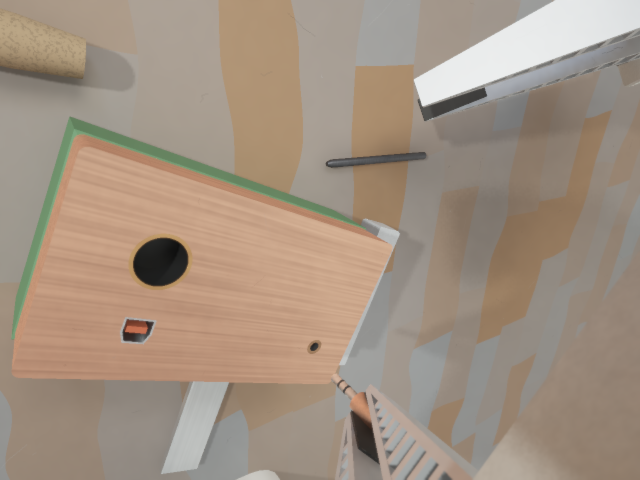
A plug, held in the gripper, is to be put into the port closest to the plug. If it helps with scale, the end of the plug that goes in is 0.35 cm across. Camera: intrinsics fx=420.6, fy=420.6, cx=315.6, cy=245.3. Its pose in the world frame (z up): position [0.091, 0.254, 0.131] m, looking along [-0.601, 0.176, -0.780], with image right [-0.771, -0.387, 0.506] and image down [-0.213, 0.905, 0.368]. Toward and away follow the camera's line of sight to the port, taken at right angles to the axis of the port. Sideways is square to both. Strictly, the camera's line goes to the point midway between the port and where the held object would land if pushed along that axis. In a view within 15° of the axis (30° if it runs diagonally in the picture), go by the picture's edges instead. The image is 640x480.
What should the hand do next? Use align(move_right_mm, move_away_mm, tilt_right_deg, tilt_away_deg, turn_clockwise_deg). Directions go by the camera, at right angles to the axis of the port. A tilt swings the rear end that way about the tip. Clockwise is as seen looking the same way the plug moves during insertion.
align(2.0, 1.4, -3, -5, 0)

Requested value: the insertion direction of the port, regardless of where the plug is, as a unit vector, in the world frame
[0.00, 0.00, -1.00]

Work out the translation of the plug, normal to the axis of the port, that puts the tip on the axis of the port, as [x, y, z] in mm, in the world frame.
[-2.3, -1.0, 0.0]

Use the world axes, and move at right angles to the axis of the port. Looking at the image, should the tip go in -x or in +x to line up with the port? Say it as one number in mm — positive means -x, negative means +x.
2.3

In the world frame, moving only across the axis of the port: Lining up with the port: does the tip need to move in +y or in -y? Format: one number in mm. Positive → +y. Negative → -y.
-1.0

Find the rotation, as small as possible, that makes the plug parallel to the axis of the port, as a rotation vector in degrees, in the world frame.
[0, 6, 0]
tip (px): x=333, y=376
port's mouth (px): x=314, y=346
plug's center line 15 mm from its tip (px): x=359, y=402
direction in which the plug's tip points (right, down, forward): [-0.58, -0.40, 0.71]
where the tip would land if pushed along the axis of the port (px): x=309, y=348
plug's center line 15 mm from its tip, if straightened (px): x=356, y=402
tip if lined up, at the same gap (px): x=339, y=374
